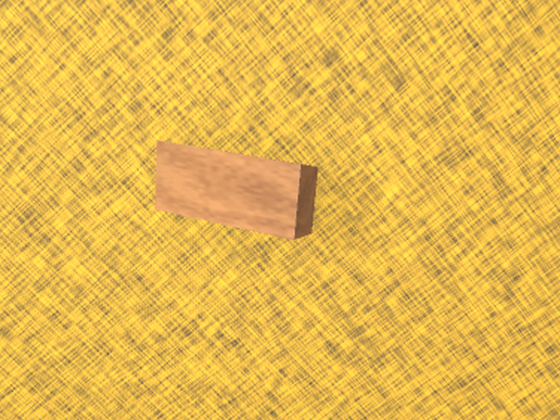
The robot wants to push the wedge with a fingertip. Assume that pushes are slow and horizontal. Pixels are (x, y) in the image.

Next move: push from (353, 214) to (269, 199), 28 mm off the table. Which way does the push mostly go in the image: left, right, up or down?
left

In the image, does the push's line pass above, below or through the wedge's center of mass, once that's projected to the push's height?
Through it

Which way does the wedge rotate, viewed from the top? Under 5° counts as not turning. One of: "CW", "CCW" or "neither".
neither
